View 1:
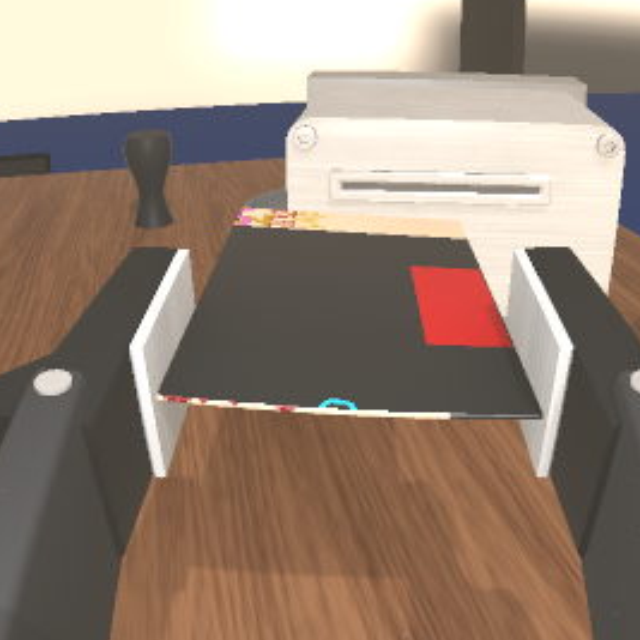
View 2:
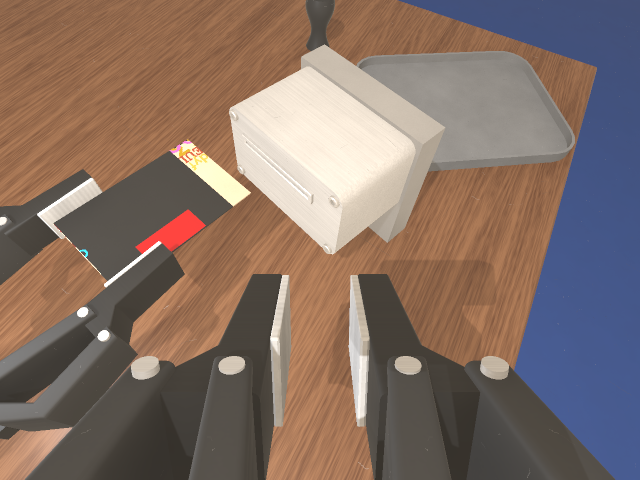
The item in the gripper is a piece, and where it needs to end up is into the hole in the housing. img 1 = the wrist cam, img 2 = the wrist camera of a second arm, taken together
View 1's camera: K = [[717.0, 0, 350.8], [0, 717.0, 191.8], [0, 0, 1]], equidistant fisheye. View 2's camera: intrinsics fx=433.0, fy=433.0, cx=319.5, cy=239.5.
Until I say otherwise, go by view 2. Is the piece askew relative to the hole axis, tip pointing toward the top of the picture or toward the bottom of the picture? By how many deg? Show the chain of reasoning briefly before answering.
Tip at (218, 165)
50 mm back along its center line: (146, 215)
If it were straight, that would be at (142, 211)
The difference has a component of 5.5 px toward the bottom of the picture
At about 1.95 px/mm, that's 5.5 / 1.95 = 2.8 mm
Its tail end leans asin(2.8 / 50) = 3° that way, so its tip points toward the top of the picture
Final answer: 3 deg up
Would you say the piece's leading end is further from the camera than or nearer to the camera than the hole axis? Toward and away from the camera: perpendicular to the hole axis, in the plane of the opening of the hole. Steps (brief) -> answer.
View 2: tip at (218, 165), hole at (274, 168)
View 1: tip at (350, 215), hole at (441, 189)
Let g be the gap along the axis, d the offset away from view 2's camera, and s the offset downward in view 2
s ≈ -18.2 mm
In view 2 it looks 26.5 mm out along the axis: 0.91 g + 0.41 d + 0.02 s = 26.5
In view 1 it looks -22.9 mm across the axis (right is positive): -0.73 d + 0.69 s = -22.9
Solving: g = 23.1 mm, d = 14.2 mm
Final answer: further
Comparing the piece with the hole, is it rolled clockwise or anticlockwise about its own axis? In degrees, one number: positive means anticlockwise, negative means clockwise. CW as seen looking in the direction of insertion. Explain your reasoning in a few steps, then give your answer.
Across its tip, its midline runs from (189, 140) to (249, 191)
Matched to the hole, that would run from (190, 142) to (249, 189)
So it's rolled about 4° clockwise
Final answer: -4
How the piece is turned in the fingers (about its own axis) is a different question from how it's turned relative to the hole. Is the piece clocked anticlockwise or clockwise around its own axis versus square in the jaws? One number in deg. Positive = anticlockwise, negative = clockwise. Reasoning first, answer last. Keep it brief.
Across its tip, its midline runs from (189, 140) to (249, 191)
Square in the fingers, that would run from (190, 142) to (249, 189)
So it's rolled about 4° clockwise
Final answer: -4
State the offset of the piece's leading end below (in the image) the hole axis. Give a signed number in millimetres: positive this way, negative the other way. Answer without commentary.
-18.2
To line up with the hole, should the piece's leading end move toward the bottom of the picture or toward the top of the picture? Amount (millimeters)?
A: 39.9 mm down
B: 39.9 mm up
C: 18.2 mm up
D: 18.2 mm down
D
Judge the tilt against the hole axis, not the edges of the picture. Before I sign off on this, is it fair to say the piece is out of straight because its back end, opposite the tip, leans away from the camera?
No
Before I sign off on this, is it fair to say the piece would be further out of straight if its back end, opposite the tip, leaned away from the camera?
No
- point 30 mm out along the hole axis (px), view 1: (446, 226)
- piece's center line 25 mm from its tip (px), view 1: (350, 252)
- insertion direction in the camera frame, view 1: [0.08, -0.30, 0.95]
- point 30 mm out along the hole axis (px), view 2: (233, 195)
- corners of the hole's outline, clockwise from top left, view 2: (244, 140), (307, 195), (307, 198), (245, 143)
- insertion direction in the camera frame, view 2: [0.72, -0.56, 0.40]
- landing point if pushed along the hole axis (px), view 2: (249, 146)
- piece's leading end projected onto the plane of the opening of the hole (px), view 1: (357, 188)
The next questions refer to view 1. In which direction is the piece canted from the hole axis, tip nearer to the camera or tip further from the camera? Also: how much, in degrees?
1 deg further
